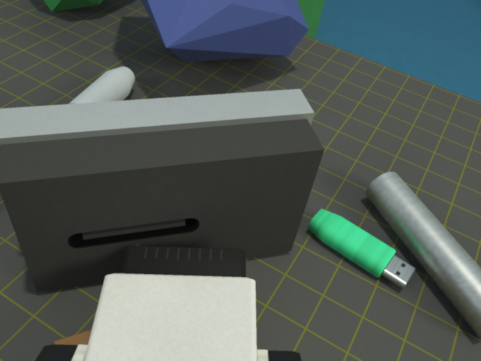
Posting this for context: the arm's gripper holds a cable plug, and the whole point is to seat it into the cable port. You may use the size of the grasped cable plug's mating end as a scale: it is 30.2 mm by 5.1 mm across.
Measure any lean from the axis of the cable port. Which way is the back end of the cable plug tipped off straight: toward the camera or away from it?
The back end is tipped toward the camera.
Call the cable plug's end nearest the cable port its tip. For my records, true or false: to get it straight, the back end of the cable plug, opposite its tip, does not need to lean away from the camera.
False
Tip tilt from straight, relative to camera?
2° away from the camera.
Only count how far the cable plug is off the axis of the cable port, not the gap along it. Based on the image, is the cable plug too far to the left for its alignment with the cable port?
No
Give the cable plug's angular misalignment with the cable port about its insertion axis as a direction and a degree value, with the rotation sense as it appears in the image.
anticlockwise 4 deg
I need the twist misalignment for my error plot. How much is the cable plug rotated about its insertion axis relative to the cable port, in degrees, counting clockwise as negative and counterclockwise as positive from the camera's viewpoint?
4°
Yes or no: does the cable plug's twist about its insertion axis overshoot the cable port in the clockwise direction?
No
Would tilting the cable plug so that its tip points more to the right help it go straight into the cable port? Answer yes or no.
no
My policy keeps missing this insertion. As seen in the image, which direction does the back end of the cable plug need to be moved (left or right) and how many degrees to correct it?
Right, 16 degrees
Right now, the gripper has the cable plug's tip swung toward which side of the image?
Right
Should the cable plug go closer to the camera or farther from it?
Closer
